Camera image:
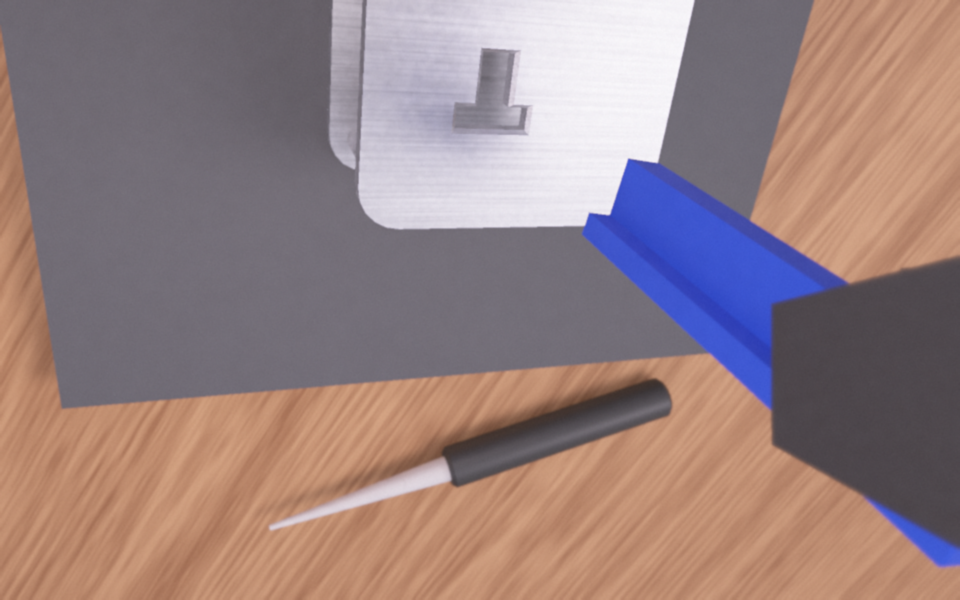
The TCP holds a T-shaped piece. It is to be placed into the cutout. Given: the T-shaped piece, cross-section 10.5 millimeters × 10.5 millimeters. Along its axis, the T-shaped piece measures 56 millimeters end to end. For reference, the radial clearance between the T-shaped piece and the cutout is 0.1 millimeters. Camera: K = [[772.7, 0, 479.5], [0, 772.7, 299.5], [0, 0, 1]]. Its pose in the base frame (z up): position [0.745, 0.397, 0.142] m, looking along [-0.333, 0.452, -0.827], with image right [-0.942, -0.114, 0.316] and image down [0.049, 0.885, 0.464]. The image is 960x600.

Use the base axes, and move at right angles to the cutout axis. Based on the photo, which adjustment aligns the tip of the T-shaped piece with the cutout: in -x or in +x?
+x
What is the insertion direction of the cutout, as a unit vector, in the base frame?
[0.00, 0.00, -1.00]
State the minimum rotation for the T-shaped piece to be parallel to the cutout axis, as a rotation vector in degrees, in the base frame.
[0, 0, 0]
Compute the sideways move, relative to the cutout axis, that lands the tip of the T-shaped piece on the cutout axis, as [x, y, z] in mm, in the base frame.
[11.2, -7.7, 0.0]
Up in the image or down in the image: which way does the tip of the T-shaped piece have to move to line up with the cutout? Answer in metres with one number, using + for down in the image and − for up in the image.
-0.009
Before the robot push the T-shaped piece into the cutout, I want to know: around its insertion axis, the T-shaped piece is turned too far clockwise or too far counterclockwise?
Too far clockwise
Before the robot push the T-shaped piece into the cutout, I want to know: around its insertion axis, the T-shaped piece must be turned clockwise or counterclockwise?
Counterclockwise
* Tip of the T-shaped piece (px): (629, 199)
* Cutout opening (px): (496, 92)
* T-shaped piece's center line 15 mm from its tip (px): (693, 248)
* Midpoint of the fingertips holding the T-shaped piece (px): (843, 367)
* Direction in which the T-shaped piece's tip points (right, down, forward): [-0.31, -0.47, 0.83]
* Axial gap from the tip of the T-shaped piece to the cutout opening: 0.022 m
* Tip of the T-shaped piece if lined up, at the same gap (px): (558, 138)
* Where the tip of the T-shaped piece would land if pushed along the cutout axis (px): (559, 147)
